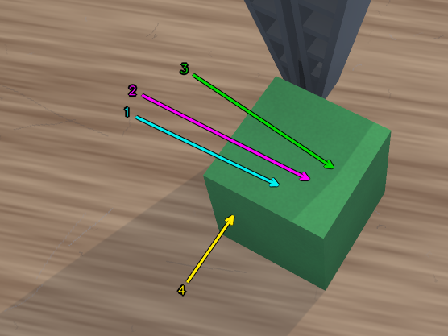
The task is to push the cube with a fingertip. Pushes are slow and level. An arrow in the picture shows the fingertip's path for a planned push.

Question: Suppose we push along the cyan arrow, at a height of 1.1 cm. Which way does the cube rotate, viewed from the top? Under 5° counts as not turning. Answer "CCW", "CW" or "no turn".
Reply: no turn
